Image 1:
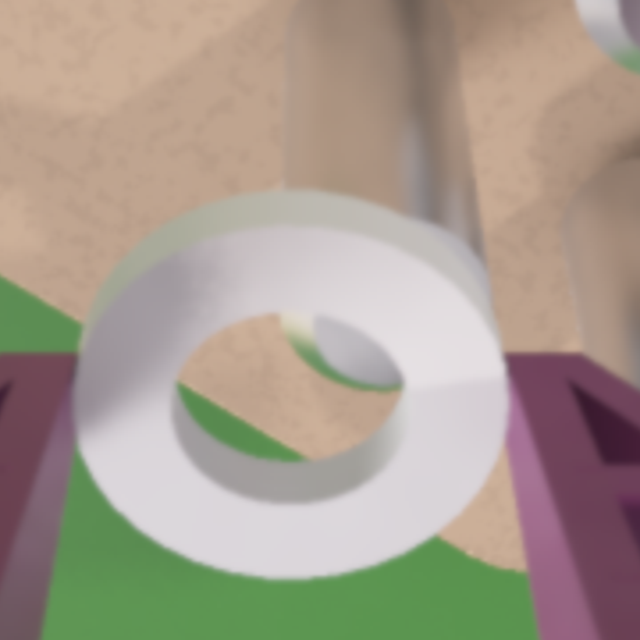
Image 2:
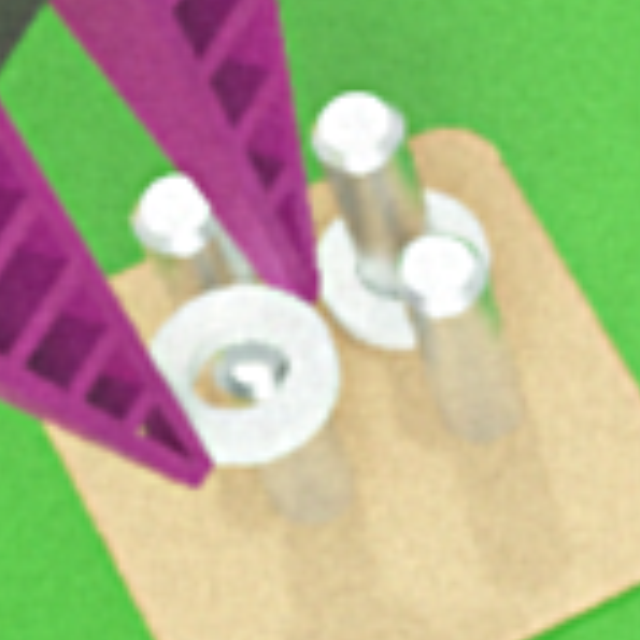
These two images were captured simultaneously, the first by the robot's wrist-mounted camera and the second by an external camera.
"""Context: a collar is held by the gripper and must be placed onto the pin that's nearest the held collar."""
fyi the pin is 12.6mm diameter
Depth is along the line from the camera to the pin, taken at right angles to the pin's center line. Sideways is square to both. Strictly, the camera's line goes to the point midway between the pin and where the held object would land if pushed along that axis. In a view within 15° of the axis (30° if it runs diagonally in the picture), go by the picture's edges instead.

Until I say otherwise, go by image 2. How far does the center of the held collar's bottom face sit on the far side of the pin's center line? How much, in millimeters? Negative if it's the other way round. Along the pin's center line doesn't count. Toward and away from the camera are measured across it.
-5.2

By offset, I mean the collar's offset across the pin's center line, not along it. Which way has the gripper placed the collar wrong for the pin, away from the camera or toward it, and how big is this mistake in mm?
Toward the camera, 5.2 mm.

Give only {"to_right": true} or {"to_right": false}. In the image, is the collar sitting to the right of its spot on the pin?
{"to_right": false}

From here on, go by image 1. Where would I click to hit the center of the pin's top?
[386, 325]

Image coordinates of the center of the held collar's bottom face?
[290, 369]

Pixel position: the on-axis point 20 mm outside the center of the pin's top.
[400, 553]

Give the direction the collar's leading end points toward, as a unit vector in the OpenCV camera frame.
[0.00, -0.51, 0.86]

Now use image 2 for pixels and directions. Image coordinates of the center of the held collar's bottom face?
[245, 383]

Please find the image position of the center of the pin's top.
[256, 351]

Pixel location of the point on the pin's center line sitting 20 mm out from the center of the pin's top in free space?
[221, 268]

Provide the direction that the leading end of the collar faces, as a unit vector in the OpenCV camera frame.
[0.02, 0.43, 0.90]

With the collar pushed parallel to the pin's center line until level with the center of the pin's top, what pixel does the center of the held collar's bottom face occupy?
[248, 389]

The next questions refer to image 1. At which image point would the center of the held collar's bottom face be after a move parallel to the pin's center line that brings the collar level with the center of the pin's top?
[290, 353]
